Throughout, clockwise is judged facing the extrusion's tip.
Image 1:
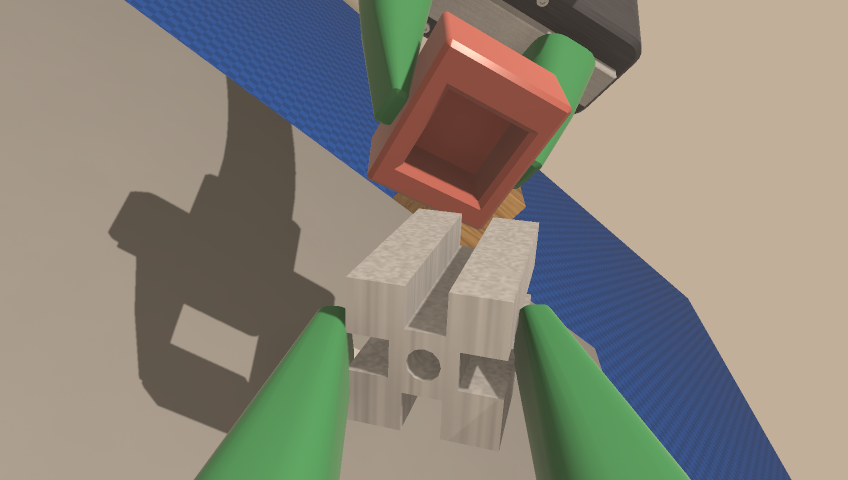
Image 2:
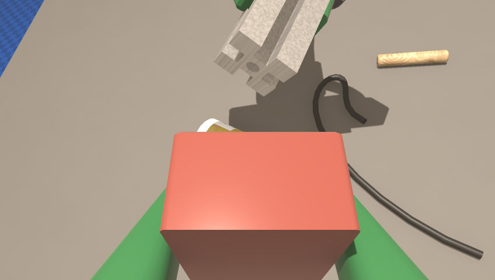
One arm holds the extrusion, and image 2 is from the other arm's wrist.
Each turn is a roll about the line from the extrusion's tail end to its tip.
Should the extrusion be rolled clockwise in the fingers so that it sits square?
yes

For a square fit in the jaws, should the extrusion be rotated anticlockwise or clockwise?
clockwise
